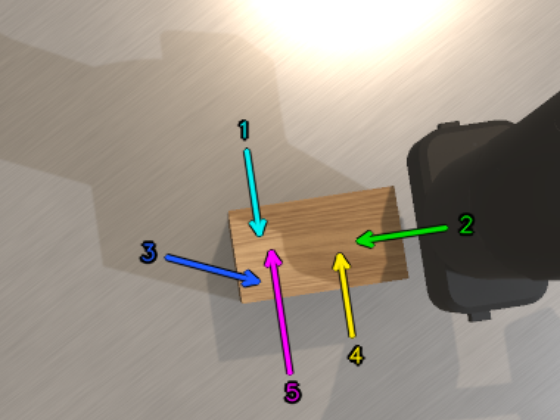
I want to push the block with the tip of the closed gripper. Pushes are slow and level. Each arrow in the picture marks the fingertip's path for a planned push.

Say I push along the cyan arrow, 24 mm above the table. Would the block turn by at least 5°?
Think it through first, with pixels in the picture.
The push goes from (246, 150) to (259, 233).
In the picture, it goes mostly down.
The center of mass is at (312, 247).
The push's line passes left of the center of mass.
Pushing down, left of the center of mass, turns it counterclockwise.
Answer: Yes.
